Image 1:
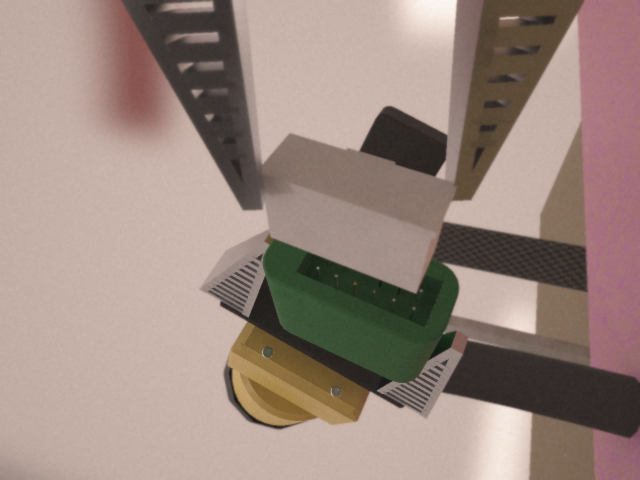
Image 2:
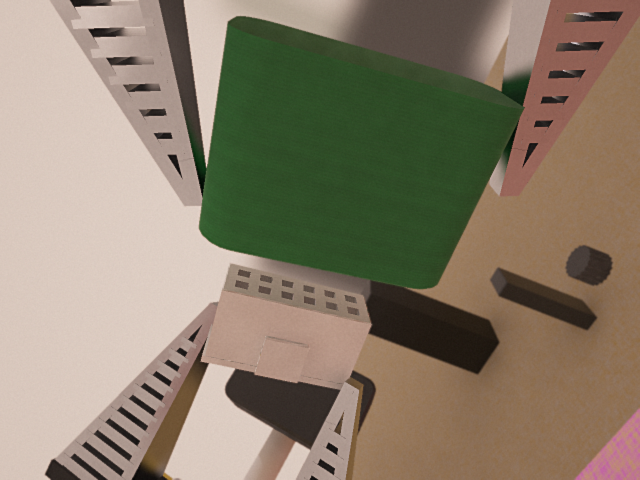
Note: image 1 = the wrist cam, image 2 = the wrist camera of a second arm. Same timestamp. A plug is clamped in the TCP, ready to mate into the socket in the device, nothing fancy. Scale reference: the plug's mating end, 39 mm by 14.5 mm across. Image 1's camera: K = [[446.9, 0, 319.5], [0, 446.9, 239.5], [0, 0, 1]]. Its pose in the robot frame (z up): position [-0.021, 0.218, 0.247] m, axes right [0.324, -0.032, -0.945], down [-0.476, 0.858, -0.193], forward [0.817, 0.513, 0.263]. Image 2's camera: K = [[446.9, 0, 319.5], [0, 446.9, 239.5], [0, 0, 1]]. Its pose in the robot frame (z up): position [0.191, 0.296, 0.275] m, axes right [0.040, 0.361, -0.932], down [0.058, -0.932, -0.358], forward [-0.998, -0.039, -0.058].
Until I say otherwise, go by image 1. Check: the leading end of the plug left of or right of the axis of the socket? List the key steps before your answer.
Leading end at (351, 243), socket at (368, 276)
Gap along the axis ≈ 18.9 mm
Pushed straight in, it lands at (349, 277)
Its miss has a component of 18.8 px left
Scale that way ≈ 3.48 px/mm
Offset = 18.8 / 3.48 = 5.4 mm
=> Left
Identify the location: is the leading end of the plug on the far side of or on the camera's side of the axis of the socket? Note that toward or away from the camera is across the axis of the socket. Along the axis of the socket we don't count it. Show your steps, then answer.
Image 1: leading end at (351, 243), socket at (368, 276)
Image 2: leading end at (298, 292), socket at (336, 242)
Let g be the gap along the axis, d the offset away from image 1's camera, and s the offset to the right in image 1
s ≈ -5.4 mm
In image 1 it looks 7.7 mm out along the axis: 0.46 g + 0.89 d + 0.04 s = 7.7
In image 2 it looks 15.7 mm out along the axis: 0.87 g + 0.49 d + 0.06 s = 15.7
Solving: g = 18.9 mm, d = -0.9 mm
=> Camera's side
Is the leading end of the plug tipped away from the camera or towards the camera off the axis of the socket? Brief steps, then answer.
If it were straight, the plug would be seen about 31° from end-on
It's seen about 39° from end-on
Its rear end leans 39 - 31 = 8° away from the camera, so its leading end points towards the camera
=> Towards
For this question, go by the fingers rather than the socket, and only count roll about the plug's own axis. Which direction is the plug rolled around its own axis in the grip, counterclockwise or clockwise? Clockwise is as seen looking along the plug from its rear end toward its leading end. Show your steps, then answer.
Across its leading end, its midline runs from (284, 218) to (425, 271)
Square in the fingers, that would run from (274, 246) to (428, 241)
So it's rolled about 28° clockwise
=> Clockwise
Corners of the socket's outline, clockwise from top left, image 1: (318, 232), (443, 281), (425, 327), (295, 271)
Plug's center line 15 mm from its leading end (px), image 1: (353, 202)
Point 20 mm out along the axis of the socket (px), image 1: (373, 240)
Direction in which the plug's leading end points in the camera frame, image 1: [0.02, 0.64, 0.77]
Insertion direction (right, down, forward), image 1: [0.03, 0.53, 0.85]
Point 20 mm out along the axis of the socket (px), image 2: (315, 305)
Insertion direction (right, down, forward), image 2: [0.25, -0.83, -0.49]
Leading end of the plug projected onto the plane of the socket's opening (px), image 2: (316, 232)
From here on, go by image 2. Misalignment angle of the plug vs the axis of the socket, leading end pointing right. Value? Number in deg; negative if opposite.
1
